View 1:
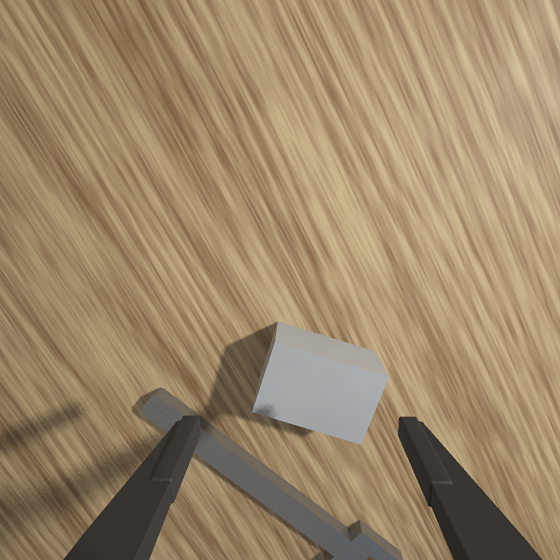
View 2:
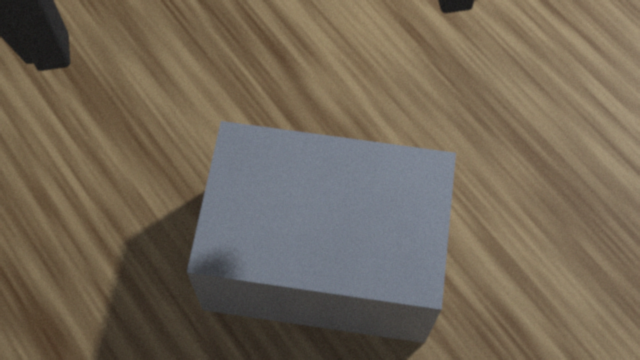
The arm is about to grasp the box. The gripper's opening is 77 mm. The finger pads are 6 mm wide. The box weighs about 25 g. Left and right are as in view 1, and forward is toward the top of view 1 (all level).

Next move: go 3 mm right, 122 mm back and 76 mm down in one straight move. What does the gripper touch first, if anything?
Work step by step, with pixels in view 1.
Path of the gripper's tip: [298, 425] to [299, 522]
Height above the table: 93 mm to 17 mm
Nothing is in the way.
Answer: Nothing
